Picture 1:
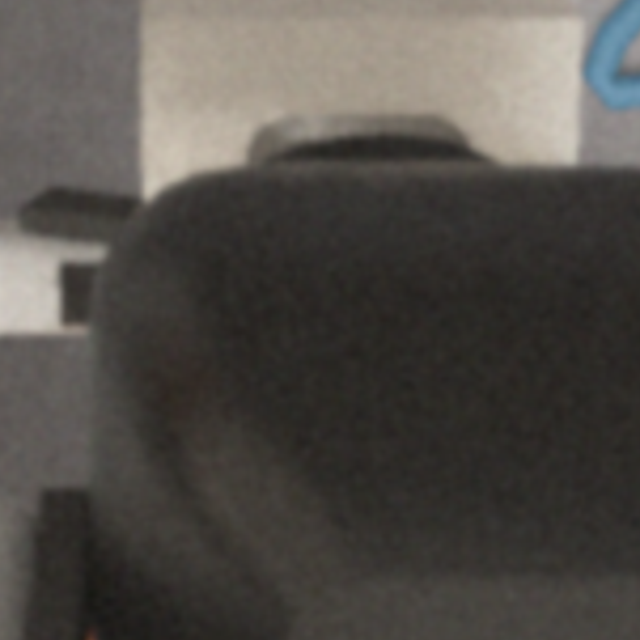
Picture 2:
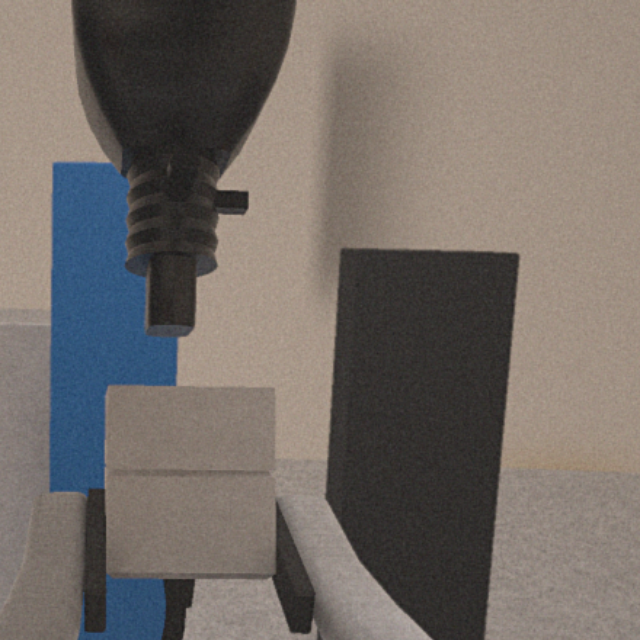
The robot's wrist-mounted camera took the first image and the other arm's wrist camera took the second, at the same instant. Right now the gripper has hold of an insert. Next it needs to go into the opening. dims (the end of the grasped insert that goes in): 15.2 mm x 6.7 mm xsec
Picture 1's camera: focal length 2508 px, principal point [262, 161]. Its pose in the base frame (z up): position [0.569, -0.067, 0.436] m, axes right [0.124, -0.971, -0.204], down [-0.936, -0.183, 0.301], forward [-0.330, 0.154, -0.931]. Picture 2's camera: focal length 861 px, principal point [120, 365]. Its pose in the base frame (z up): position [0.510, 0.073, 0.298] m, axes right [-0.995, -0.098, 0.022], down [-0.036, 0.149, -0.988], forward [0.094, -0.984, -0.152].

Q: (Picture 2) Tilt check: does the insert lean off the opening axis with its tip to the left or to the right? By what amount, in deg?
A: Left, 1°
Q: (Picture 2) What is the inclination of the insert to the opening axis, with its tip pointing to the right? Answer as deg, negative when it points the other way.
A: -1
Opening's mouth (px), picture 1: [360, 168]
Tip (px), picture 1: [369, 184]
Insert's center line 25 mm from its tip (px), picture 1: [400, 336]
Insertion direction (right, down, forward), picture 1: [-0.03, -0.31, 0.95]
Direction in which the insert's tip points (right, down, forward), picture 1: [-0.03, -0.32, 0.95]
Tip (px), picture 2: [168, 331]
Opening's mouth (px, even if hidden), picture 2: [180, 392]
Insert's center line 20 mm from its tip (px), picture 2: [172, 195]
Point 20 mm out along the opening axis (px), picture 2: [181, 254]
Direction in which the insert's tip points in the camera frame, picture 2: [-0.03, 1.00, -0.08]
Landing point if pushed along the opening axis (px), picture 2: [168, 392]
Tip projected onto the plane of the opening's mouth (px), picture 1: [359, 144]
